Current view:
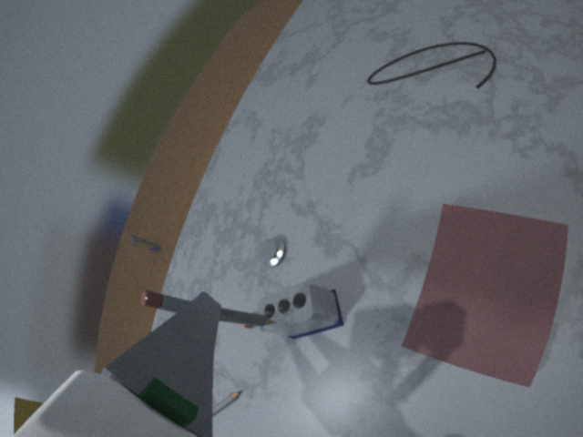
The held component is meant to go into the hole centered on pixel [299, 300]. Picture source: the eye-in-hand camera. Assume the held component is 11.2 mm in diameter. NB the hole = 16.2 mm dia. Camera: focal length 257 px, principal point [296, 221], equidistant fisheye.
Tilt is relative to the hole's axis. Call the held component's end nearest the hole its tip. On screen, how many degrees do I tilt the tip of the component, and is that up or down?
3°, down

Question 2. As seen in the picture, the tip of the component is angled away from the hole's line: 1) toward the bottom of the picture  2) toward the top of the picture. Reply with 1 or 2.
2

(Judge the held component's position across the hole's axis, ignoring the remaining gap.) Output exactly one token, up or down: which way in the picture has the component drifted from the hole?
down

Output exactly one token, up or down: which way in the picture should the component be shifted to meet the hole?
up

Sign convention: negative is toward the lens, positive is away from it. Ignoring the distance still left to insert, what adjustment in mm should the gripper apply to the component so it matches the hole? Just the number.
-19

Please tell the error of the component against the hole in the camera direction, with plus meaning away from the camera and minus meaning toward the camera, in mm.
+19 mm

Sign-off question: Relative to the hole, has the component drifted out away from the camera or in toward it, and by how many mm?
Out away from the camera, 19 mm
